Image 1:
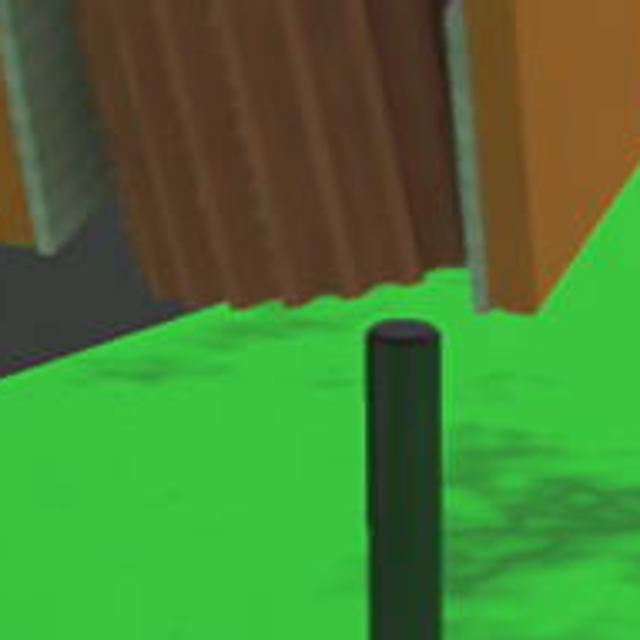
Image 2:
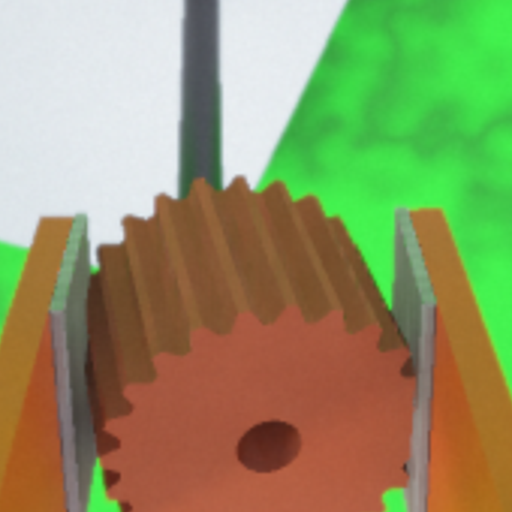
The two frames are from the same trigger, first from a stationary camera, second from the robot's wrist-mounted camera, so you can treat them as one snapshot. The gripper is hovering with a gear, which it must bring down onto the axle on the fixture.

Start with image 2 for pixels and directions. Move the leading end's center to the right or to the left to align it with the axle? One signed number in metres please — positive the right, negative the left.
-0.0024

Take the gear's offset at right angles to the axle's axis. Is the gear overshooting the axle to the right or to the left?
right

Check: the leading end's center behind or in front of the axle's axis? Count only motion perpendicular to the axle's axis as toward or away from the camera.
In front

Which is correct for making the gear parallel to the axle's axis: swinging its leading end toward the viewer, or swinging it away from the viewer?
Toward

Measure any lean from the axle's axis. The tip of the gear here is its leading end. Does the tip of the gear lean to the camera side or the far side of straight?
It leans to the far side, by 6.4°.

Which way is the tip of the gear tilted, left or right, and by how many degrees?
Left, 9.8 degrees

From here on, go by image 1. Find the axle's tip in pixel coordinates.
(403, 327)

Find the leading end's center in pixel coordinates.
(355, 230)

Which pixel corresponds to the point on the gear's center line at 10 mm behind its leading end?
(322, 84)

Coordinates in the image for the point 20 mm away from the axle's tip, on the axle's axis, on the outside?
(401, 34)

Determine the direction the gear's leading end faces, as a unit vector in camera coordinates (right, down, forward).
[0.17, 0.86, 0.47]

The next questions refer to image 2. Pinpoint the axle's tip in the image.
(199, 275)

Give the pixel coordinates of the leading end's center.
(222, 303)

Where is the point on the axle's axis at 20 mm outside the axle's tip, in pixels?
(199, 412)

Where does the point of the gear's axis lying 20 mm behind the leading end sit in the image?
(263, 430)

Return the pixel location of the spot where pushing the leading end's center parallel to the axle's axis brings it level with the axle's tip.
(222, 258)

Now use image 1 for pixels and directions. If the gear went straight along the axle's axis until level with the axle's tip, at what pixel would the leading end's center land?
(357, 332)
